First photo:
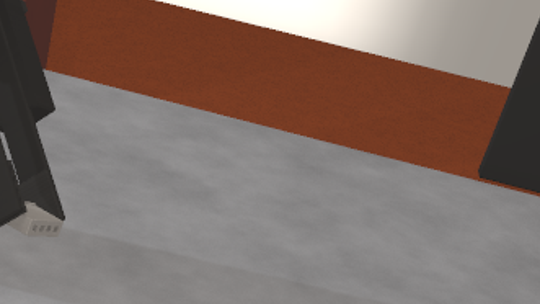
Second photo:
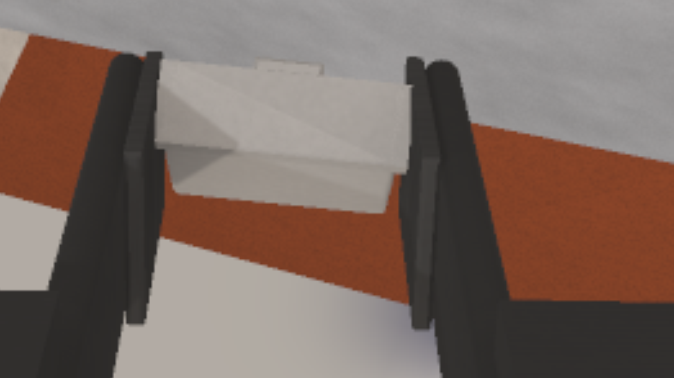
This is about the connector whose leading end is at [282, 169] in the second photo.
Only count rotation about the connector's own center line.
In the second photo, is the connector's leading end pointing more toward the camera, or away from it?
away

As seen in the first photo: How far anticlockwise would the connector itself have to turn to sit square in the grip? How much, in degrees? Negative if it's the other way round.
-5

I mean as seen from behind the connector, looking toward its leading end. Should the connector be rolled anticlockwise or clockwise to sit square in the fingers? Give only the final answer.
anticlockwise
